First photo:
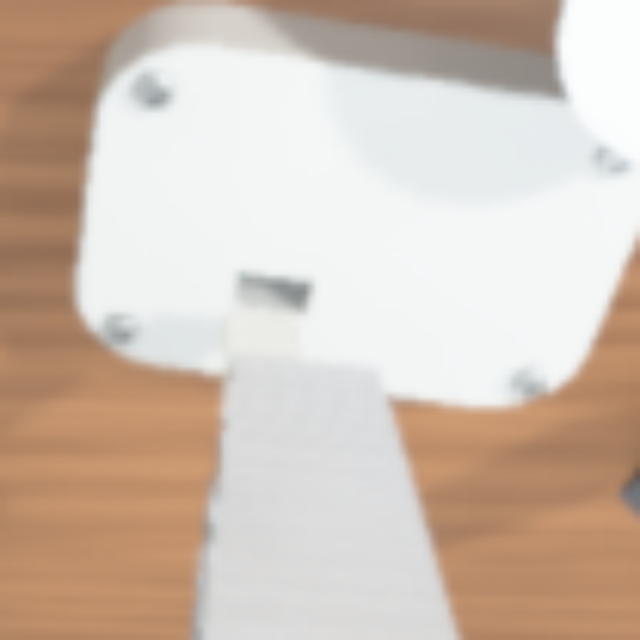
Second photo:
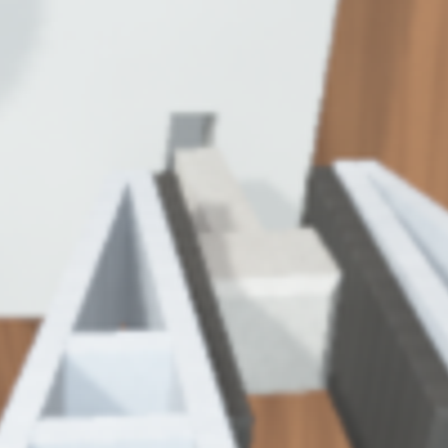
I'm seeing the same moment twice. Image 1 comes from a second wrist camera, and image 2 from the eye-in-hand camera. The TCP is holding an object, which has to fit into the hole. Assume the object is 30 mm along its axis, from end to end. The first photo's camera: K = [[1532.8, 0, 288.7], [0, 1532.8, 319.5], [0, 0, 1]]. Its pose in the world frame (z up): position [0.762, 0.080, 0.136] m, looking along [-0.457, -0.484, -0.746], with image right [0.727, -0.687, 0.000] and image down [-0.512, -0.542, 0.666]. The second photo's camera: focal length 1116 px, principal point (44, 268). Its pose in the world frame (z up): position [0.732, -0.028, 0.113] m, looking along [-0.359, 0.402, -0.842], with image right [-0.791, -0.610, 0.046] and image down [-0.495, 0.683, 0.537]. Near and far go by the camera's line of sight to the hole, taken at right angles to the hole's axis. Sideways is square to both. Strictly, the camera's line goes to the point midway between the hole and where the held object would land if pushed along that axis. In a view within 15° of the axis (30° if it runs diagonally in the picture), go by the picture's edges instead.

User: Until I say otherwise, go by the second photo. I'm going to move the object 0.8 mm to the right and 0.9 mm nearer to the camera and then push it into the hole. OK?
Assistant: Not yet. Swing the object's rear end 2.8° to the left and 2.9° further from the camera, pivoting on its tip. Twist it 2.1° clockwise, as seen from its rear end. Then make that move, and guide it straight in.
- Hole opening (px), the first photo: (270, 295)
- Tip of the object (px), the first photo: (260, 323)
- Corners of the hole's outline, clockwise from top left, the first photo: (237, 274), (310, 284), (302, 316), (230, 306)
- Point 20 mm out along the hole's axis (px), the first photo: (268, 426)
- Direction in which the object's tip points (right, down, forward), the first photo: [-0.06, -0.69, 0.72]
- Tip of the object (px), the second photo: (195, 183)
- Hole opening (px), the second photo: (191, 150)
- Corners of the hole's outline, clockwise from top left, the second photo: (171, 114), (218, 114), (210, 184), (165, 184)
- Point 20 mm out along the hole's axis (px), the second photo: (226, 250)
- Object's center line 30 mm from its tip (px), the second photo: (268, 343)
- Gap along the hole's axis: 5.2 mm
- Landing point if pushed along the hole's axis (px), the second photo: (187, 160)
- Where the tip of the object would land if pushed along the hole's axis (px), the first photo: (260, 291)
